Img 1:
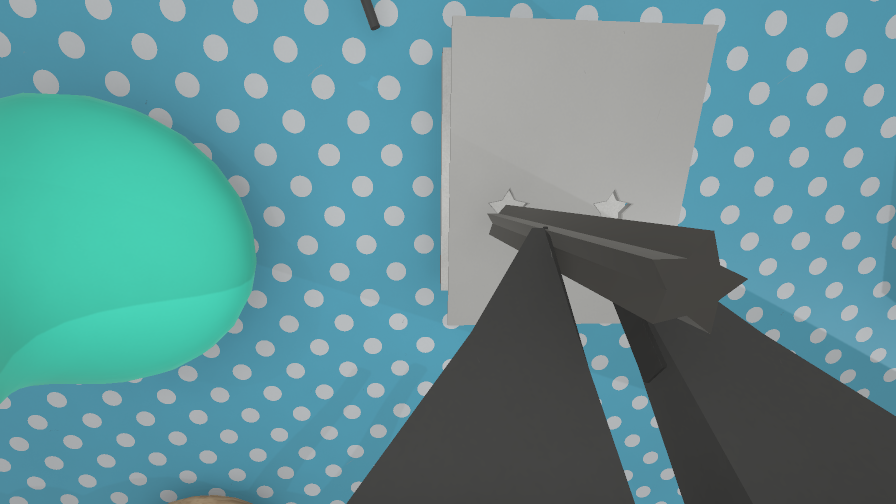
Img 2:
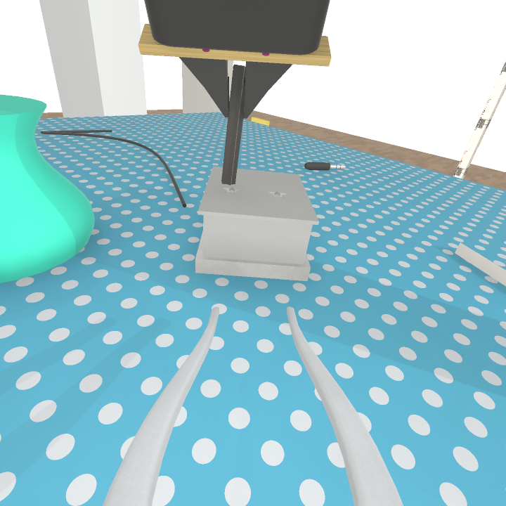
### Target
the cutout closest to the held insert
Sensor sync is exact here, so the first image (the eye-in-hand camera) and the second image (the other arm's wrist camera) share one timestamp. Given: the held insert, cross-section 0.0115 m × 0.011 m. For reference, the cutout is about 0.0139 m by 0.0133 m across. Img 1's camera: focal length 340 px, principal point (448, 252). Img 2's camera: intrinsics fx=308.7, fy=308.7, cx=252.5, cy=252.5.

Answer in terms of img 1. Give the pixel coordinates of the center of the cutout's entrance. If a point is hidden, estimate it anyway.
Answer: (508, 209)
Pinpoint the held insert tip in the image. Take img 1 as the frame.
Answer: (502, 222)
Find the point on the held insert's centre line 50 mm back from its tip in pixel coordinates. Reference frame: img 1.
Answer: (566, 243)
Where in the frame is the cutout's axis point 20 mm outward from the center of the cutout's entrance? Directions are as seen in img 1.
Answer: (523, 220)
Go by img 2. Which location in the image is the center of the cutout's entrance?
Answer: (231, 189)
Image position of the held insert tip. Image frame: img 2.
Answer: (227, 183)
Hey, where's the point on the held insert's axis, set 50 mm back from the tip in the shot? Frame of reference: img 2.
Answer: (235, 115)
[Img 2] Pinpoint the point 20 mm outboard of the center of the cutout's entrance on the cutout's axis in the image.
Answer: (233, 165)
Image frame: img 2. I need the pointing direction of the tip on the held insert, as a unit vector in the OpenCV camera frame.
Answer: [-0.15, 0.89, 0.43]
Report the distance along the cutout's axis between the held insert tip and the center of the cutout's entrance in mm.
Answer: 6.4 mm
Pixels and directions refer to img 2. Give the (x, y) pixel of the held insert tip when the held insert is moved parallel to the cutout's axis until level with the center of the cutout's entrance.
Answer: (227, 191)
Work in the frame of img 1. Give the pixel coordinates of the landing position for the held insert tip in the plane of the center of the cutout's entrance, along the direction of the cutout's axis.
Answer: (498, 218)
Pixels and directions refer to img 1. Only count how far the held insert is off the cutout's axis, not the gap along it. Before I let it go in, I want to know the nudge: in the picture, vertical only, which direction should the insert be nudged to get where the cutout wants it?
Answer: Up
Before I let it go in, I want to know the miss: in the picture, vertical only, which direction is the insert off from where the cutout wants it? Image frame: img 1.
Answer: Down
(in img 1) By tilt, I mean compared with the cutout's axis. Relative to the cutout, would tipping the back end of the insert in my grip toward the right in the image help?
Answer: No
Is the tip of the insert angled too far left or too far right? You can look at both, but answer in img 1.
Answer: Too far left
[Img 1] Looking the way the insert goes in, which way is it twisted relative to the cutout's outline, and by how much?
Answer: Clockwise, 11°
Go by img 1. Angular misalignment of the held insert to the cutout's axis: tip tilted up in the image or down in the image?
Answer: Down
